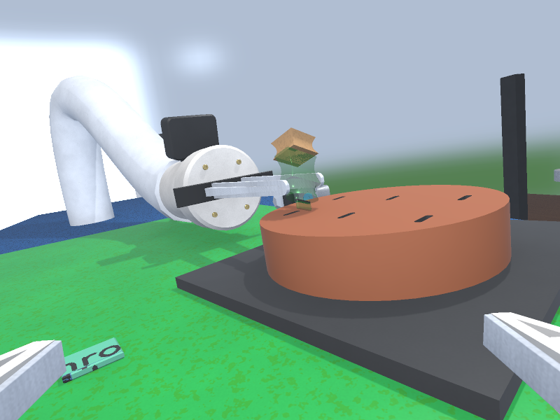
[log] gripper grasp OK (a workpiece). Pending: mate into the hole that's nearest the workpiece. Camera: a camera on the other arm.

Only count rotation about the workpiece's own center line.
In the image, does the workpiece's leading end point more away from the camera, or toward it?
Toward

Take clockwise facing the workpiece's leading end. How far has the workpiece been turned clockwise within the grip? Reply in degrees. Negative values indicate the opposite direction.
13

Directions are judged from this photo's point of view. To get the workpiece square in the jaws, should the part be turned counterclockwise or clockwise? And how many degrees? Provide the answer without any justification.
Counterclockwise, 13°
